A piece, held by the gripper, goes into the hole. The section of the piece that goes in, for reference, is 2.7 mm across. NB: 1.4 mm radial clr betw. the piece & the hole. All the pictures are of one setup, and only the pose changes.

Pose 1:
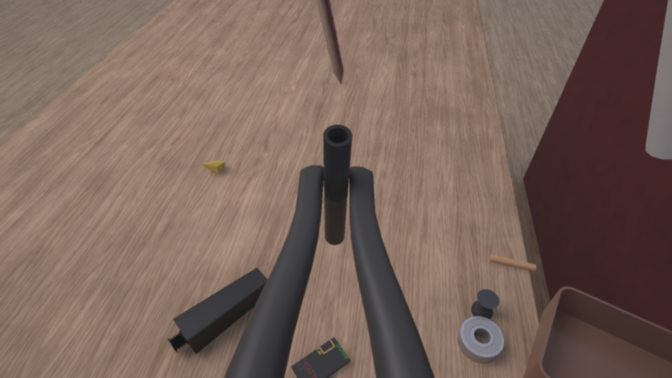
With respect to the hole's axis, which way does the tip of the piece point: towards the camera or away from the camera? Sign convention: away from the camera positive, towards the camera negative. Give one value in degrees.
0
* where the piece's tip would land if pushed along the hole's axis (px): (339, 134)

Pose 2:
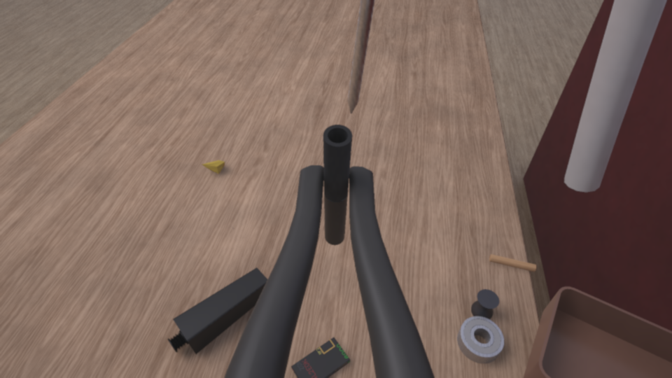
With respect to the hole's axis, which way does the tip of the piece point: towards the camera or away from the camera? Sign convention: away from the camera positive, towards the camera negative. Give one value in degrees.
-4
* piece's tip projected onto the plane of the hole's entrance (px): (349, 140)
